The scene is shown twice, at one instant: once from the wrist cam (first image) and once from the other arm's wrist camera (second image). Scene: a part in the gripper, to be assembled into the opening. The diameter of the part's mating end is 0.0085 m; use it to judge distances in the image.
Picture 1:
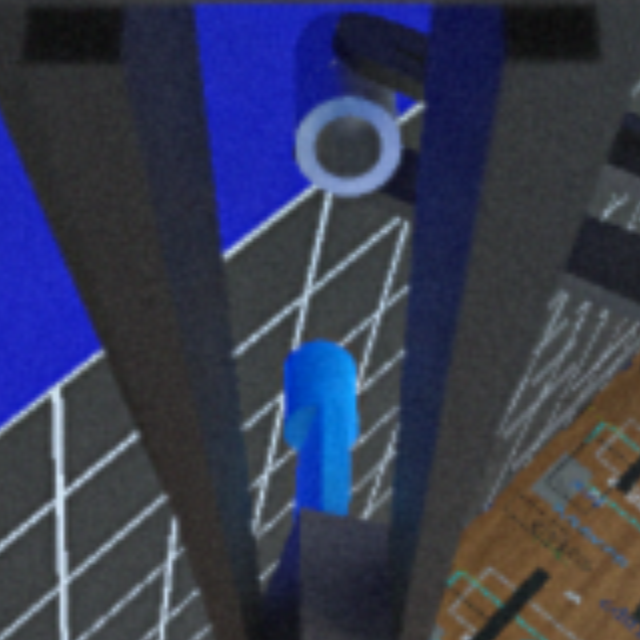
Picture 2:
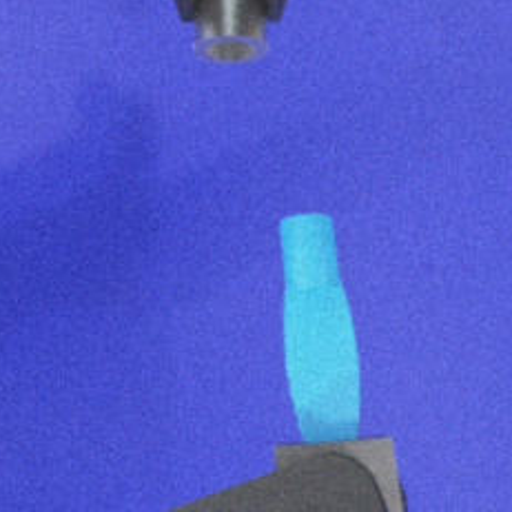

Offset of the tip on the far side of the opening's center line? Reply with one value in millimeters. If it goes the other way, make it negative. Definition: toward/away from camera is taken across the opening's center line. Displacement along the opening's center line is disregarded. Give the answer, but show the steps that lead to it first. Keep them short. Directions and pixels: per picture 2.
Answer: Picture 2: tip at [305, 219], opening at [230, 50]
Picture 1: tip at [319, 366], opening at [348, 147]
Let g be the gap along the axis, d the offset away from picture 2's camera, and s the offset to the right in picture 2
s ≈ 12.2 mm
In picture 2 it looks 27.5 mm out along the axis: 0.92 g + 0.39 d - 0.02 s = 27.5
In picture 1 it looks -5.2 mm across the axis (right is positive): -0.94 d - 0.35 s = -5.2
Solving: g = 29.7 mm, d = 1.0 mm
So: 1.0
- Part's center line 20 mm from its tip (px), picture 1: [321, 489]
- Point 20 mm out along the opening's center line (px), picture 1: [354, 236]
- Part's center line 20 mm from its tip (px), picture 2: [320, 355]
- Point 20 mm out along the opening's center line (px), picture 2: [230, 159]
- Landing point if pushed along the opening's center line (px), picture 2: [297, 51]
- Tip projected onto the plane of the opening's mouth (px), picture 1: [314, 227]

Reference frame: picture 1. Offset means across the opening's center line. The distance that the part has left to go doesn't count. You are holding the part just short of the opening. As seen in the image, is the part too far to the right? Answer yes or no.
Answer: No

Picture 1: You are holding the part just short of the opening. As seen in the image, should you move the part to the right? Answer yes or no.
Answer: Yes

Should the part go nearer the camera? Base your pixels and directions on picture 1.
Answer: Yes

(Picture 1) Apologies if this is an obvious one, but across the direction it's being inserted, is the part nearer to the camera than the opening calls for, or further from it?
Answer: further
